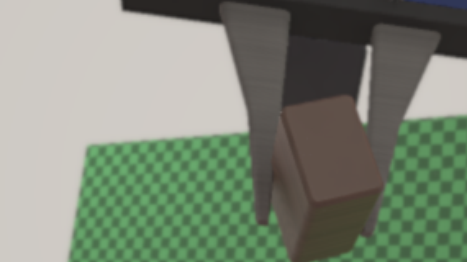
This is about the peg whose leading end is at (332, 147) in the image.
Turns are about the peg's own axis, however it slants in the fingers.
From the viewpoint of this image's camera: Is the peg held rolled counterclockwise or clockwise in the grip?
Counterclockwise
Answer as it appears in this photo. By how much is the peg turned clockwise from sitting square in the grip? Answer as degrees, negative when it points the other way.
-21
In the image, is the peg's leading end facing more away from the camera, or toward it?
Toward
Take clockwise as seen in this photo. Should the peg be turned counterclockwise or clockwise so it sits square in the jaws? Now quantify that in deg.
Clockwise, 21°
